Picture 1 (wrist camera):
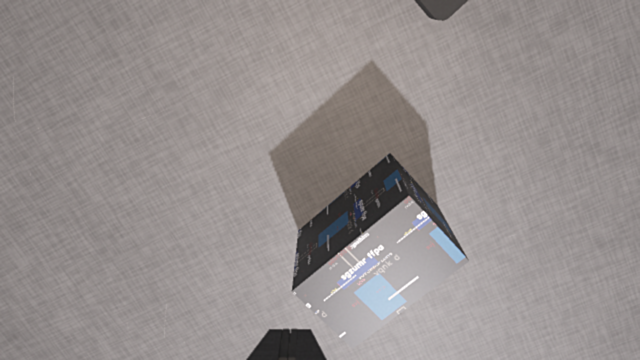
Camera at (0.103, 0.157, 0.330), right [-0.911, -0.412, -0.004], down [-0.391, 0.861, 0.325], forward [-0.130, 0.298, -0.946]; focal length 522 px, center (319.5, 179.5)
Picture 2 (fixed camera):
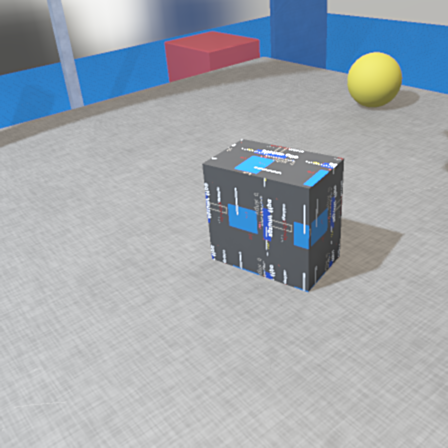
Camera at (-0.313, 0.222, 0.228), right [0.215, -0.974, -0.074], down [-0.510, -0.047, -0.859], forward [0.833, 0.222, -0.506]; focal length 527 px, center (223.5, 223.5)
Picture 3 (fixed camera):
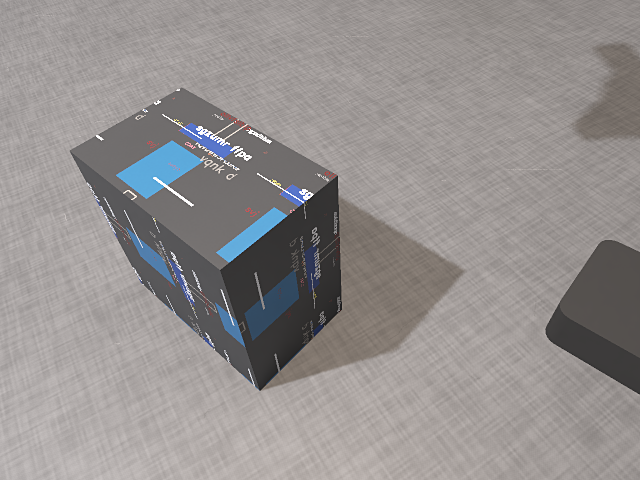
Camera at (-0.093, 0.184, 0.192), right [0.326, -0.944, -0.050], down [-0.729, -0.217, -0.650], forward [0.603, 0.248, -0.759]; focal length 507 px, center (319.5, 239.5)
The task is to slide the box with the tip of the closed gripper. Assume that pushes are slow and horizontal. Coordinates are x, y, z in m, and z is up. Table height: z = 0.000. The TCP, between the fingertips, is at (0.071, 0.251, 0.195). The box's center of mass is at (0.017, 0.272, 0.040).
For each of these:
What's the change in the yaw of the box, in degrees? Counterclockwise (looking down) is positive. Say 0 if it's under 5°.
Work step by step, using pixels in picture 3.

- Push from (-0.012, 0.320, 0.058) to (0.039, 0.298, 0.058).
Center of mass: (220, 238)
Path: (57, 237) to (180, 158)
Looking along the push, its line passes 0.033 m left of the center of mass.
Pushing on the left turns it clockwise.
Answer: -43
